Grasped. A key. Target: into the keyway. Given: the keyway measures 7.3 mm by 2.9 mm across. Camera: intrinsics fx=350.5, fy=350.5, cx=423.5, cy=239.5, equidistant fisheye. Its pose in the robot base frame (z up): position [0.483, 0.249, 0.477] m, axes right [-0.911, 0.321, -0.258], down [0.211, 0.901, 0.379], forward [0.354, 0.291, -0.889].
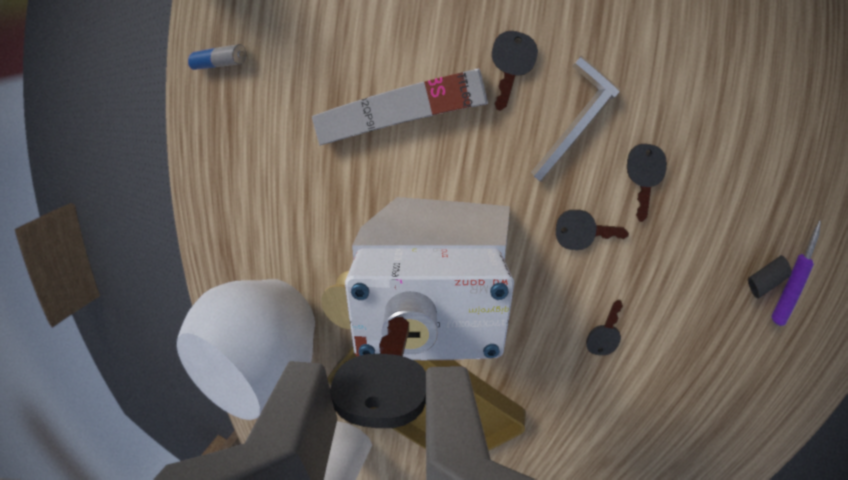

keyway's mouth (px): (409, 334)
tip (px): (399, 320)
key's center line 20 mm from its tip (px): (388, 358)
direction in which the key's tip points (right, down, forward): [0.09, -0.33, 0.94]
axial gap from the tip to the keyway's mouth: 2.2 mm
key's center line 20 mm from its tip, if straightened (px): (395, 362)
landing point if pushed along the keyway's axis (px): (400, 316)

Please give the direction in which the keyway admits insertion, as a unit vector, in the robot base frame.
[0.24, -0.09, -0.97]

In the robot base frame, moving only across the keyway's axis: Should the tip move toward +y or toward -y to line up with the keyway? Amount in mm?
+y, 8.2 mm

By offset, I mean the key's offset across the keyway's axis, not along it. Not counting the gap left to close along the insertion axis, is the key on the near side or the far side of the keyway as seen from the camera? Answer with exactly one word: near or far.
near

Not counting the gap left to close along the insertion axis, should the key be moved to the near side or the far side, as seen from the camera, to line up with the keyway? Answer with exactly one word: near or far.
far

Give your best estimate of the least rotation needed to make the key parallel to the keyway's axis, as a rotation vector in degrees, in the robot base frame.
[-5, -4, -1]

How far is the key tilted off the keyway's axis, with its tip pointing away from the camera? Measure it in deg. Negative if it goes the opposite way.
3

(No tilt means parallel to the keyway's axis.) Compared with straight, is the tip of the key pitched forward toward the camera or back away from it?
The tip is pitched back away from the camera.

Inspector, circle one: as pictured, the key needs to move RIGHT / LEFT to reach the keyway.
Right

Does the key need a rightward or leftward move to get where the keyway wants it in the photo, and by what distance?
Rightward, 3.6 mm

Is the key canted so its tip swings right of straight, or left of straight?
Right
